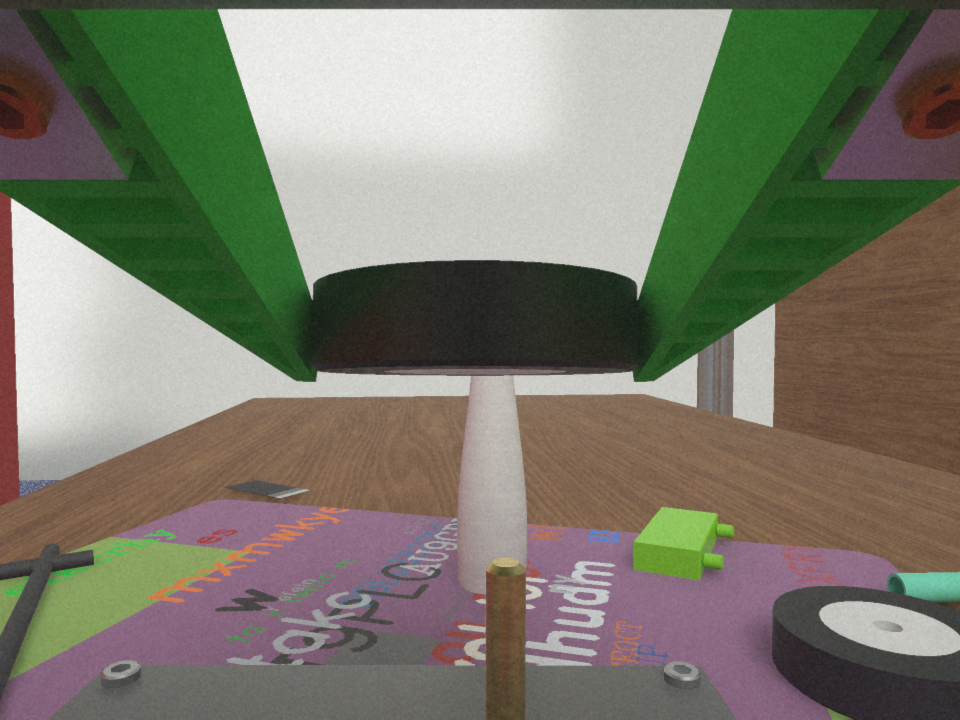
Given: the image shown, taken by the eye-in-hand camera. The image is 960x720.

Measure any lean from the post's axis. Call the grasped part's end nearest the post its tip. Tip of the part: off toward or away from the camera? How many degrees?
Toward, 5°
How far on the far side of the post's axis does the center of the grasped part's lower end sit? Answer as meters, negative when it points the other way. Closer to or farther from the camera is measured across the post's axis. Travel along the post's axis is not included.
0.0078
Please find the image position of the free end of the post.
[505, 562]
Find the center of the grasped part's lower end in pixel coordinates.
[475, 372]
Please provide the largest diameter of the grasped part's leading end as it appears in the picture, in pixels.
325
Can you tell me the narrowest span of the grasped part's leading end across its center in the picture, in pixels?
12
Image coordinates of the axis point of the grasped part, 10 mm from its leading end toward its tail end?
[475, 309]
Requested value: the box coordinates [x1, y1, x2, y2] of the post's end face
[492, 557, 519, 567]
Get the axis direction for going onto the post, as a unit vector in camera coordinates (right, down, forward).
[0.00, 1.00, 0.04]
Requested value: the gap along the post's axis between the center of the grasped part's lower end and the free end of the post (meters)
0.0280
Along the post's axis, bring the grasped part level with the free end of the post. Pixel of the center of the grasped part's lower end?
[475, 545]
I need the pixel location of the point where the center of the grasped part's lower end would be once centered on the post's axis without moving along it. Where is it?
[506, 375]
